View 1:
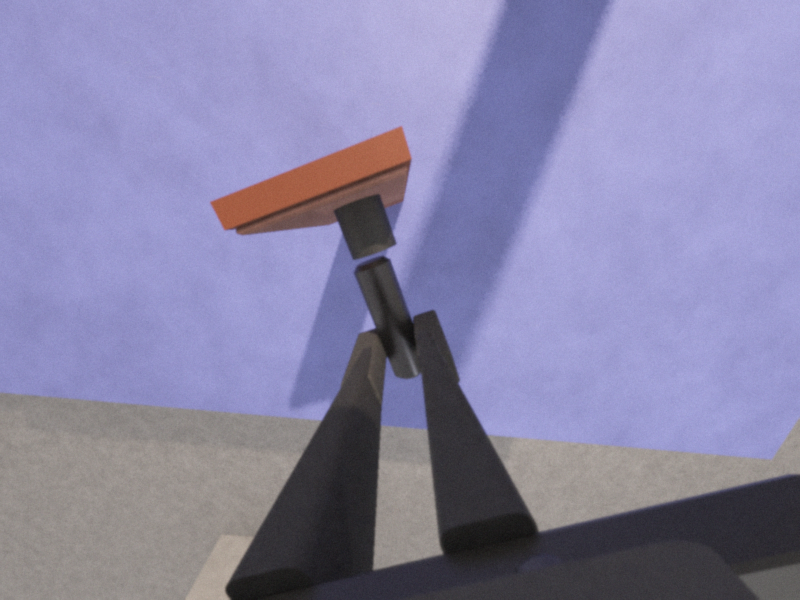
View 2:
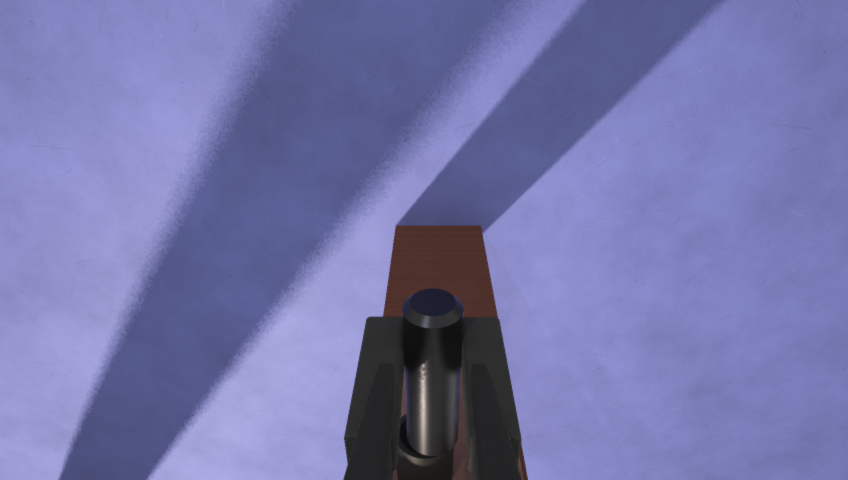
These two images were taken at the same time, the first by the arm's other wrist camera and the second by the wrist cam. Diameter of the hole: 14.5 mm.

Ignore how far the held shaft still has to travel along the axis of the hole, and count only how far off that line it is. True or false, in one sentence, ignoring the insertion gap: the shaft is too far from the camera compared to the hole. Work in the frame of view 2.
False, it is not too far from the camera.

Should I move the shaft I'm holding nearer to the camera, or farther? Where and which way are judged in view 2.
I should move it farther.

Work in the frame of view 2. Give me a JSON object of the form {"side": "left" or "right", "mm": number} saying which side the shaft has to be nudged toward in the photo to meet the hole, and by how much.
{"side": "left", "mm": 2.3}

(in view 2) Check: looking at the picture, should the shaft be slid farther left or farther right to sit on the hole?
Farther left

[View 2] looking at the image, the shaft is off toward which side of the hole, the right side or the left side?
the right side
